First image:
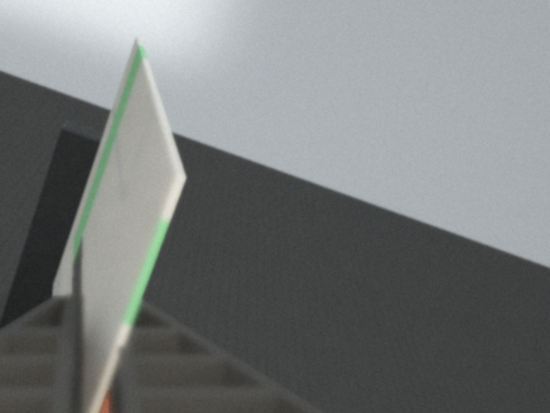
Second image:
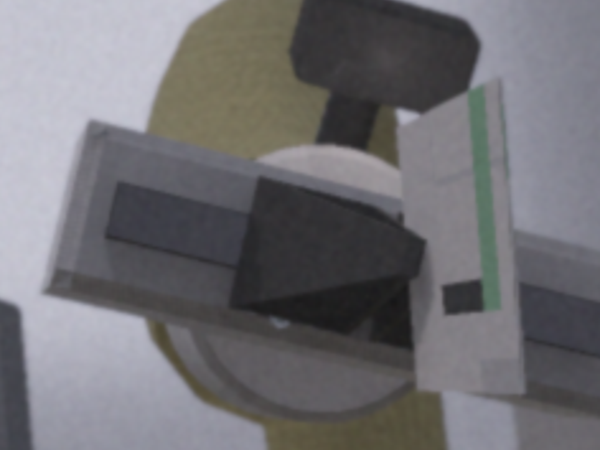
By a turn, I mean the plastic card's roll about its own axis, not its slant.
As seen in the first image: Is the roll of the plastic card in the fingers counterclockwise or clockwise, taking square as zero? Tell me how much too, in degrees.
clockwise, 18 deg

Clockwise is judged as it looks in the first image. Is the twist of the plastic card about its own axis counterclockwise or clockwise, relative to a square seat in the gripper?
clockwise

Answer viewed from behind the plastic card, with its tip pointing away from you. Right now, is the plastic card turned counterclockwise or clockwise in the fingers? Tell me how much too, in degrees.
clockwise, 18 deg
